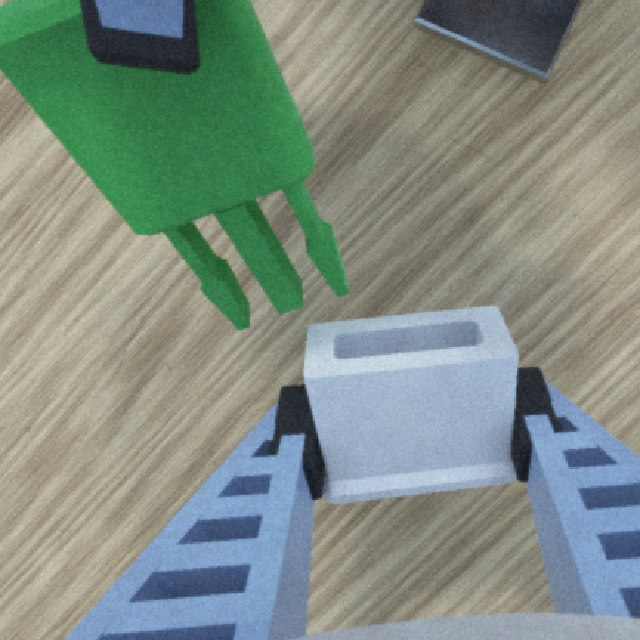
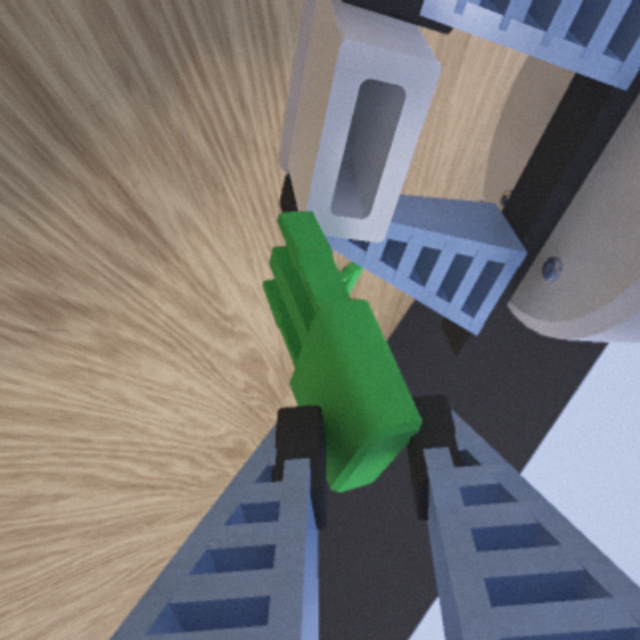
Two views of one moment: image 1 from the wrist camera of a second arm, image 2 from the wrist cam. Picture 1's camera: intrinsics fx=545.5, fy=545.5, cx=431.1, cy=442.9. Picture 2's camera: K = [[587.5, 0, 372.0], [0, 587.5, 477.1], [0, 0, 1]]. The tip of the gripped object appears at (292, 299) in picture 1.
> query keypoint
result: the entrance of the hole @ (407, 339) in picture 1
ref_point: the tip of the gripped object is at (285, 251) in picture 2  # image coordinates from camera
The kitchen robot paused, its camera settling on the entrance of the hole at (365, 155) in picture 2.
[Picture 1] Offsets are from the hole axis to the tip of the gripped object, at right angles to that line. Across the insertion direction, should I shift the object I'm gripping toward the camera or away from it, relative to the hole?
I should shift it toward the camera.
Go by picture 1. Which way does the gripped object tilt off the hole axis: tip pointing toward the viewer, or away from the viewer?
away
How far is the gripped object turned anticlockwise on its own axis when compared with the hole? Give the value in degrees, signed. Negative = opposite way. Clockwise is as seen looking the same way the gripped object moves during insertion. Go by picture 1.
2
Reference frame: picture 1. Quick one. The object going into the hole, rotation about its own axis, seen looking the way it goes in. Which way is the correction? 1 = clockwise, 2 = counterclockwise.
1
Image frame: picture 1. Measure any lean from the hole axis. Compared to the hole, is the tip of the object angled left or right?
Right.
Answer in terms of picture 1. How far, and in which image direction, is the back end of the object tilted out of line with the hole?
14° to the left
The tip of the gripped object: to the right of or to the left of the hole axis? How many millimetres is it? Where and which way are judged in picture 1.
15.7 mm left
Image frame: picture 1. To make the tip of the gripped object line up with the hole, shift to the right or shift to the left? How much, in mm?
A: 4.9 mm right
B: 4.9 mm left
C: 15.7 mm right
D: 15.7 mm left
C
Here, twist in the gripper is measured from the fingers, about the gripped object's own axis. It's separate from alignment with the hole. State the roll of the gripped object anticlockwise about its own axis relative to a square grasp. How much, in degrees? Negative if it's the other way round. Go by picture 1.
-20
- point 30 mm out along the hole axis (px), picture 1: (386, 90)
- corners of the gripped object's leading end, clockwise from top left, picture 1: (238, 305), (345, 269), (349, 293), (237, 331)
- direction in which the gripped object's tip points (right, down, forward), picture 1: [0.23, 0.51, 0.83]
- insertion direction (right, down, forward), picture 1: [0.05, 0.75, 0.66]
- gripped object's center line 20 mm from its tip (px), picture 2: (328, 352)
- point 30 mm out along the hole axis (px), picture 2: (411, 282)
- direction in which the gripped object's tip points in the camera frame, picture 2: [-0.37, -0.90, 0.23]
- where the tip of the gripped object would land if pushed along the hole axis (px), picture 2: (283, 240)
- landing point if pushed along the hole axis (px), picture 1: (296, 317)
